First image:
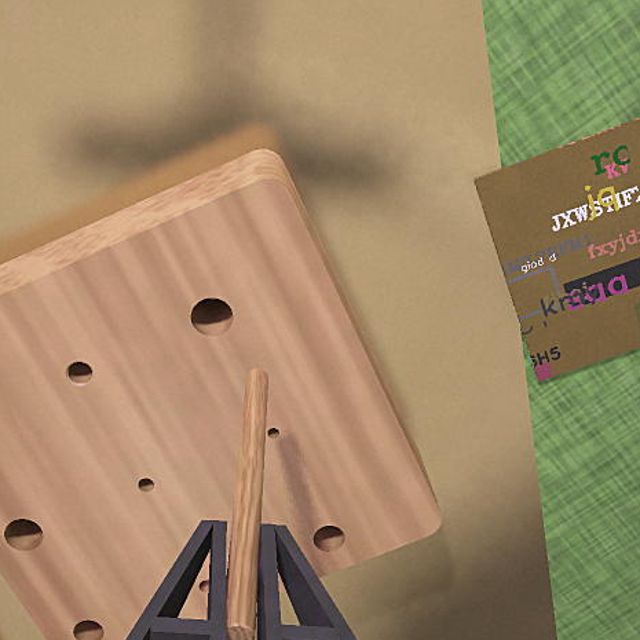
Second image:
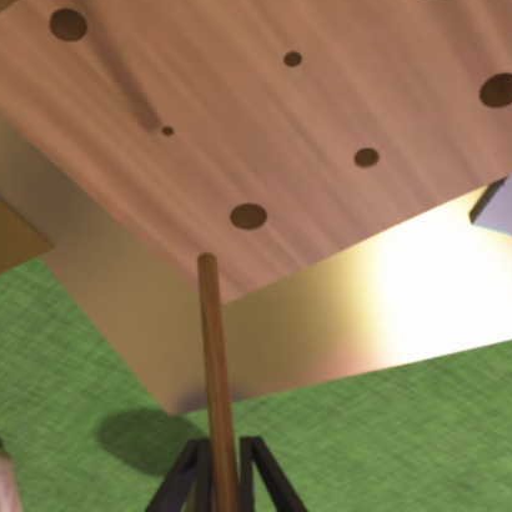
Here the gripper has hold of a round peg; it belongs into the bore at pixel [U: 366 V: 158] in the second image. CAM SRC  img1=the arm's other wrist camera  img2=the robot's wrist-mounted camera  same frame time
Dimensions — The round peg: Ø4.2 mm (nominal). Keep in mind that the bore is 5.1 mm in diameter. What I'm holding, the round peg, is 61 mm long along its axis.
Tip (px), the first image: [257, 377]
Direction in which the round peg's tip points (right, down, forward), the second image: [-0.09, -0.63, 0.78]
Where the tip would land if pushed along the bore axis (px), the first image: [255, 337]
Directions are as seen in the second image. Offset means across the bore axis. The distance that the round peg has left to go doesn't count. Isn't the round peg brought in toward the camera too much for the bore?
No
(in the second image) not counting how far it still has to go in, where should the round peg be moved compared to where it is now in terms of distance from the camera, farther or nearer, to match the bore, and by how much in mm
nearer, 9.4 mm
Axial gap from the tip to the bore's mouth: 15.7 mm
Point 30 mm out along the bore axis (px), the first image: [51, 462]
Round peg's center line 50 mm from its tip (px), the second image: [226, 493]
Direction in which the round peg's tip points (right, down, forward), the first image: [0.05, -0.31, 0.95]
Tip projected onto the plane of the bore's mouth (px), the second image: [207, 207]
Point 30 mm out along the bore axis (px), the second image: [392, 262]
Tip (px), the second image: [206, 258]
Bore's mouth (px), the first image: [79, 373]
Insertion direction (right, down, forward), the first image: [-0.02, -0.31, 0.95]
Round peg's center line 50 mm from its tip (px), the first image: [242, 571]
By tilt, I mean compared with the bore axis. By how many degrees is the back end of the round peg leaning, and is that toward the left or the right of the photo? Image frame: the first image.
4°, toward the left.
